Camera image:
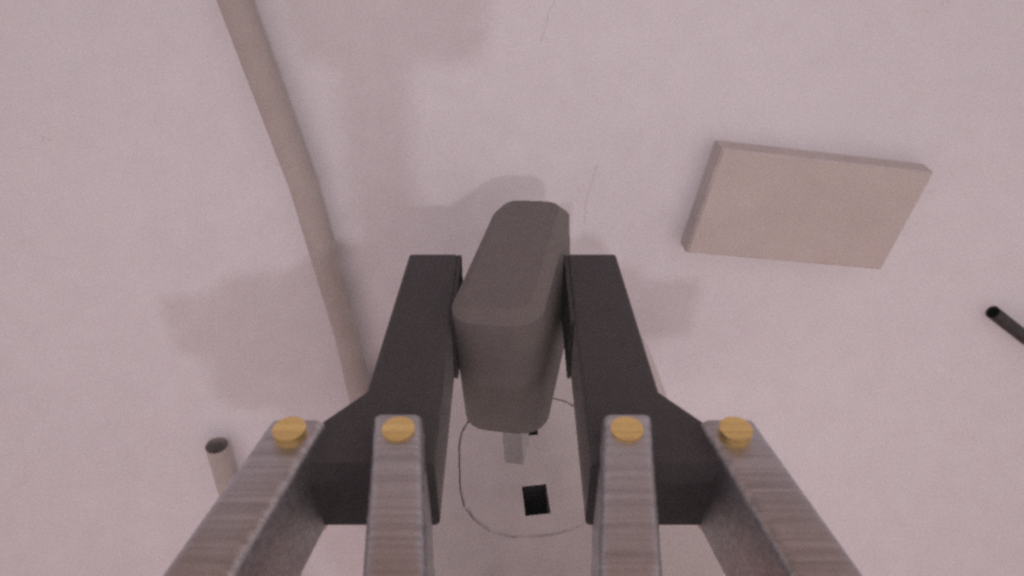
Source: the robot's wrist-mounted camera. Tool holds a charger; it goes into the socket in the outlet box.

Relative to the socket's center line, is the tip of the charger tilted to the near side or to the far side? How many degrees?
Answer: 1° to the near side
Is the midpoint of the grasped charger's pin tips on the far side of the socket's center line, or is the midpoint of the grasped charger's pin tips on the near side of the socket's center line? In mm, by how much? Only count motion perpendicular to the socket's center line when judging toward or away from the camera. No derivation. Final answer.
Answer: 6 mm to the far side
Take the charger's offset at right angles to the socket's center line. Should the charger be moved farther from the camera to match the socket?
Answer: No
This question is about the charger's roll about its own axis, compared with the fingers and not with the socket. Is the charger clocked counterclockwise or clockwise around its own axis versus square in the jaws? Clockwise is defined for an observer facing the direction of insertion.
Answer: clockwise
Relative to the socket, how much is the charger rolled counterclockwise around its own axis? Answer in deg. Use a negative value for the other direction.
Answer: -16
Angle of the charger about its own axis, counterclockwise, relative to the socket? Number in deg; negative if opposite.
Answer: -16
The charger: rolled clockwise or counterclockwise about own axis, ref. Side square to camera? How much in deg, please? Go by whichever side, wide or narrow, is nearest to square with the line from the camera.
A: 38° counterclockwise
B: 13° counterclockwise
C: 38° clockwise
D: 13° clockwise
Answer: D
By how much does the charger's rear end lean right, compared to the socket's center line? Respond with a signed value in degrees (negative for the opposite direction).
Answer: 0
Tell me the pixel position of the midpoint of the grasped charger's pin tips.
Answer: (526, 417)
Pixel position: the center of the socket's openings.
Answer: (530, 459)
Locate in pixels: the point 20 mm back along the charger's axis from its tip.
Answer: (522, 348)
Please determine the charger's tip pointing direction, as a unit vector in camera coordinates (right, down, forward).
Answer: [0.06, 0.82, 0.57]
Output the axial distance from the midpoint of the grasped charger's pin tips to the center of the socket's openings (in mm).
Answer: 8
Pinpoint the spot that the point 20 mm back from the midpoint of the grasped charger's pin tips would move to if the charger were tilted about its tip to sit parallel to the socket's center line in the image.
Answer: (522, 350)
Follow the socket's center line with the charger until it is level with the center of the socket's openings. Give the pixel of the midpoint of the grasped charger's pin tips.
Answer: (528, 440)
